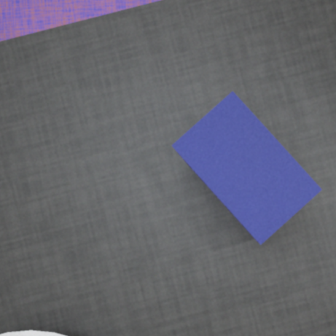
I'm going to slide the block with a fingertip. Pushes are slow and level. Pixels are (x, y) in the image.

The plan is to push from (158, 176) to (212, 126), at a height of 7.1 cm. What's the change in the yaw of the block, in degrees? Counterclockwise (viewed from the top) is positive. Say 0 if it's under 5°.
-31
